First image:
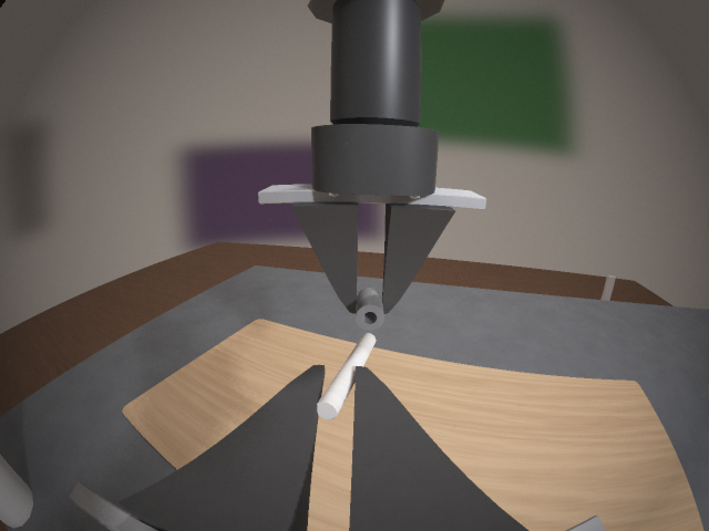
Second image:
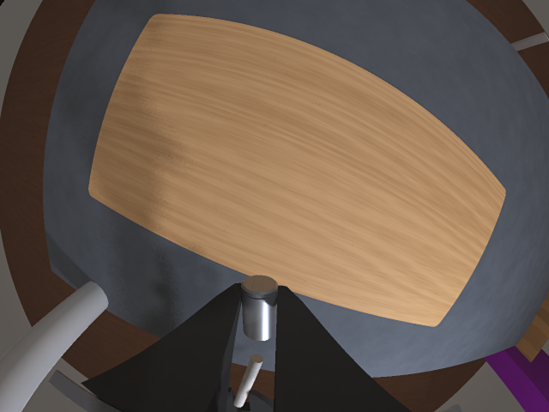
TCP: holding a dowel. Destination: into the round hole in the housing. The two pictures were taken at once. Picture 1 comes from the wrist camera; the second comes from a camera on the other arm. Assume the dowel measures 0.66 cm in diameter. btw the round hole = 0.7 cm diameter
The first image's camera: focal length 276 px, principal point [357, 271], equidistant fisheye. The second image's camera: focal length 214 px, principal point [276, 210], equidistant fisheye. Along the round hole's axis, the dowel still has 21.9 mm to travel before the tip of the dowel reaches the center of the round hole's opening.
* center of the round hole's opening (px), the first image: [370, 318]
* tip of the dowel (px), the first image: [368, 339]
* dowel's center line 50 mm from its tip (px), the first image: [326, 410]
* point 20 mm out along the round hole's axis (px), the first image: [371, 338]
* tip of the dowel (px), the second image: [257, 358]
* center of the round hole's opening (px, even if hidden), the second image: [259, 329]
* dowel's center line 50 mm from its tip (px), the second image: [238, 403]
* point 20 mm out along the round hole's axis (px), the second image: [259, 356]
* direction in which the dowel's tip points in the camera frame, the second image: [0.29, -0.95, -0.10]
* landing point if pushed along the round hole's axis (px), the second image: [256, 329]
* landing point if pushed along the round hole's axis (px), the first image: [367, 317]

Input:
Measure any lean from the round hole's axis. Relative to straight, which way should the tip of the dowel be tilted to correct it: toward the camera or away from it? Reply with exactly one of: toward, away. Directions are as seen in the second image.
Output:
toward

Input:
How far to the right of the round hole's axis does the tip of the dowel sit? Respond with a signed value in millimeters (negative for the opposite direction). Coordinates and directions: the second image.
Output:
-1.2

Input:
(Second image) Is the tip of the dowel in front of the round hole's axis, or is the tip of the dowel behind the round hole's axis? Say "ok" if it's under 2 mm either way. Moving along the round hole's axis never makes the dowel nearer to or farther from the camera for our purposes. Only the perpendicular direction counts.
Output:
ok

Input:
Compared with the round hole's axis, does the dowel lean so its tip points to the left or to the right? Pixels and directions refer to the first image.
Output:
right

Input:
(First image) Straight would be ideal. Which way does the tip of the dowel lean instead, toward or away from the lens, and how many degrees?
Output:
Away from the lens, 7°

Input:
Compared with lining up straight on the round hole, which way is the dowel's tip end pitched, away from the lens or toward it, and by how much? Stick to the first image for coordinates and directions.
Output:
Away from the lens, 7°
